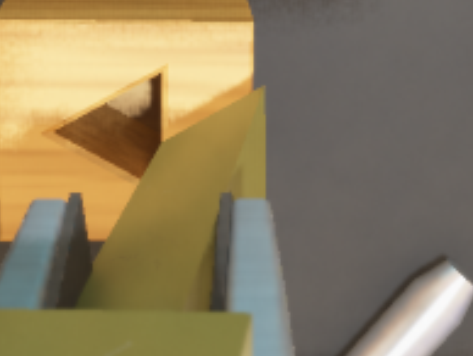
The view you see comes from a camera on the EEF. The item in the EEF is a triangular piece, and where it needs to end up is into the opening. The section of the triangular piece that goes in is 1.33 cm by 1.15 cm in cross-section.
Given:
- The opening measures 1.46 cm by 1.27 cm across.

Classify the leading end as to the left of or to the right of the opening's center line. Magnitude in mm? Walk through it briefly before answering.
Leading end at (231, 142), opening at (125, 133)
Gap along the axis ≈ 10.0 mm
Pushed straight in, it lands at (226, 117)
Its miss has a component of 102.1 px to the right
Scale that way ≈ 8.57 px/mm
Offset = 102.1 / 8.57 = 11.9 mm
Final answer: 11.9 mm right
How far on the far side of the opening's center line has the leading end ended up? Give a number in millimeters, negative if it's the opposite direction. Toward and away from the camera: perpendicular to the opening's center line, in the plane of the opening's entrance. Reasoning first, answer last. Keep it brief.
Leading end at (231, 142), opening at (125, 133)
Gap along the axis ≈ 10.0 mm
Pushed straight in, it lands at (226, 117)
Its miss has a component of 12.9 px nearer to the camera
Scale that way ≈ 8.17 px/mm
Offset = 12.9 / 8.17 = 1.6 mm
Final answer: -1.6
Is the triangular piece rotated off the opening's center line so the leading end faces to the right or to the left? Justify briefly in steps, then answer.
Leading end at (231, 142)
50 mm back along its center line: (155, 333)
If it were straight, that would be at (262, 340)
The difference has a component of 107.1 px to the left
At about 13.45 px/mm, that's 107.1 / 13.45 = 8.0 mm
Its back end leans asin(8.0 / 50) = 9° that way, so its leading end points to the right
Final answer: right
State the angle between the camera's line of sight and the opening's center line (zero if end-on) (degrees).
17
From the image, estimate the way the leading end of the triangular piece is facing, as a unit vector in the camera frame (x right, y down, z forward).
[0.04, -0.24, 0.97]
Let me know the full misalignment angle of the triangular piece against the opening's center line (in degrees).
9
